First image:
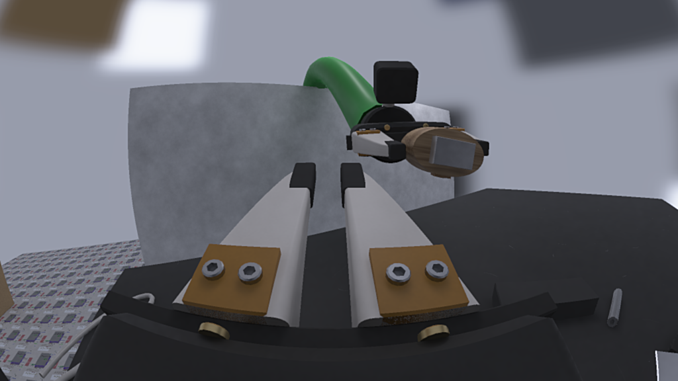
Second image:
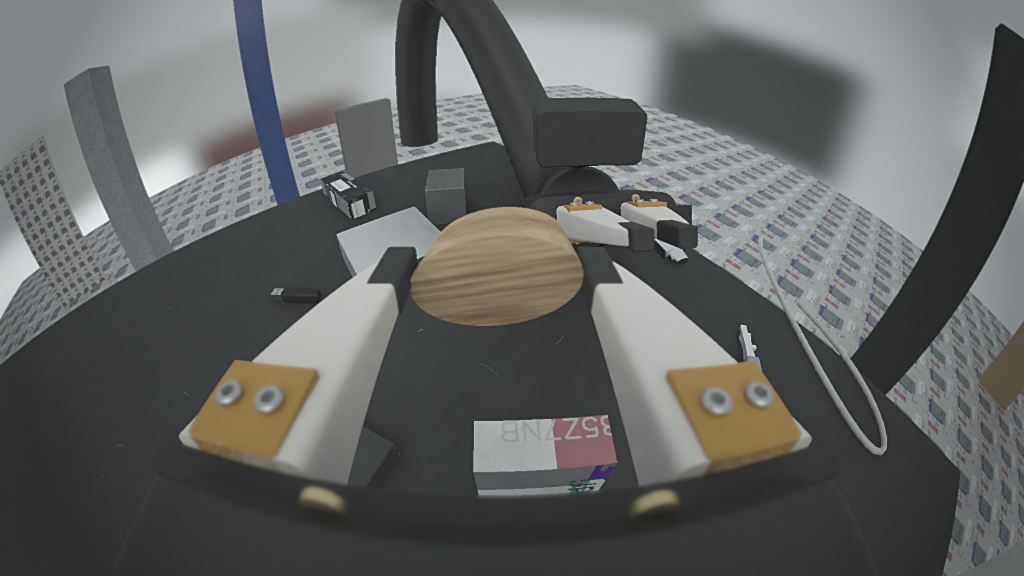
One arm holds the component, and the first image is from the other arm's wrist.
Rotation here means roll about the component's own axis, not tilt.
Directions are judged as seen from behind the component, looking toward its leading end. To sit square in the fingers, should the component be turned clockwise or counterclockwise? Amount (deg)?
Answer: 11° clockwise
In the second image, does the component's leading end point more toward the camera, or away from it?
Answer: away
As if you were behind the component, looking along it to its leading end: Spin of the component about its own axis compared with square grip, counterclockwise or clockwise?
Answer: counterclockwise
